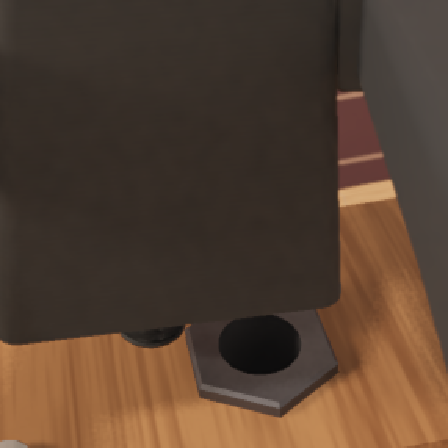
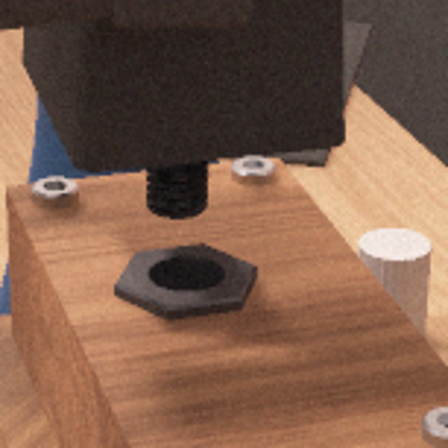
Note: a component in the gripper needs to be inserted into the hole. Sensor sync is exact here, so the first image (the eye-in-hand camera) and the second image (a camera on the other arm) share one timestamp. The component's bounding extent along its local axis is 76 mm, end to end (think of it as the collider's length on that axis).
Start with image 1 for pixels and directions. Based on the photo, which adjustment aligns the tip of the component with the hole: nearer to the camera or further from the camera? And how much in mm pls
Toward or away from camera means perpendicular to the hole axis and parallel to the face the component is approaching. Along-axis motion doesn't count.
nearer, 0.4 mm
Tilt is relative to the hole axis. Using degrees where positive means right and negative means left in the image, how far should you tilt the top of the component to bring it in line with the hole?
-4°
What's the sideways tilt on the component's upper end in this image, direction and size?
Right, 4°
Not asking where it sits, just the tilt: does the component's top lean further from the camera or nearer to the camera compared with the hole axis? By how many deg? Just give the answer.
further, 1°
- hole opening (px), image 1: (259, 343)
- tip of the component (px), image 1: (151, 324)
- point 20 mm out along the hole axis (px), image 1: (253, 198)
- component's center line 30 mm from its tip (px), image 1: (148, 90)
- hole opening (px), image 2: (186, 273)
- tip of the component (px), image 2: (176, 205)
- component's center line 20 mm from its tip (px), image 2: (180, 60)
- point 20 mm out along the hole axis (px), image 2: (187, 121)
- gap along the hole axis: 3.6 mm
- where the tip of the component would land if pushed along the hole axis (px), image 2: (176, 230)
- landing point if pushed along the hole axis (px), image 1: (153, 348)
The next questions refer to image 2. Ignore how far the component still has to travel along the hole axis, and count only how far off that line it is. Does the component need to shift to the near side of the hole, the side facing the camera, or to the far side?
near
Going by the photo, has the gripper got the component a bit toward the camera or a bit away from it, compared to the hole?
A bit away from the camera, 11.9 mm.
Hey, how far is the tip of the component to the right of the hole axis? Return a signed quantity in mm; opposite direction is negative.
-1.3
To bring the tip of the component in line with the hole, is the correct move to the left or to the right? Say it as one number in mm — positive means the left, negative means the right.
-1.3
